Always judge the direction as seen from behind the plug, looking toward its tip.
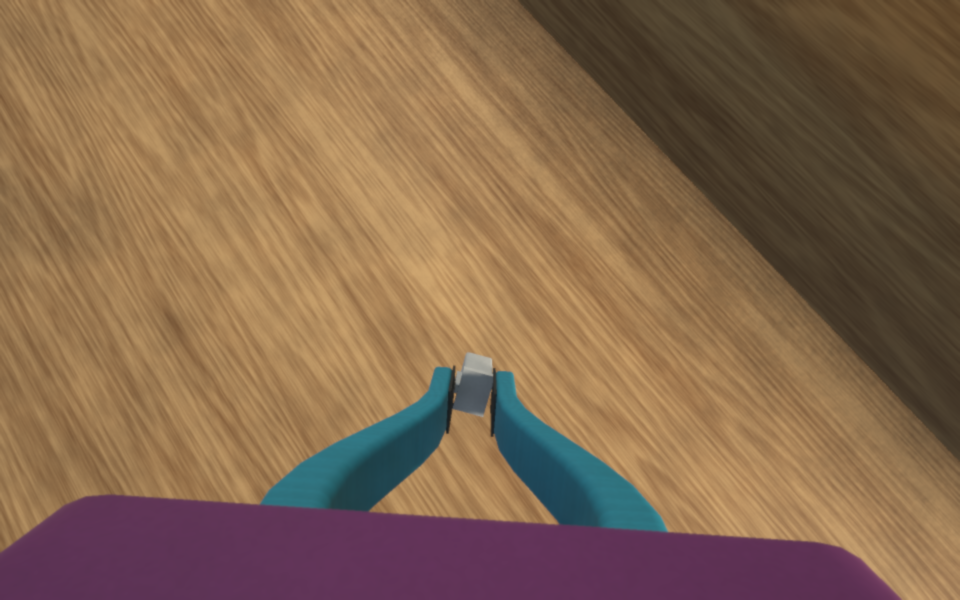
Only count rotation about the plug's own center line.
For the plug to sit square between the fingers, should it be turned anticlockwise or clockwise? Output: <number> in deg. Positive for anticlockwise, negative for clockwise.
11.6

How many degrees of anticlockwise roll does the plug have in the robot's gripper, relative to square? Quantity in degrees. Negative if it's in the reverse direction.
-11.6
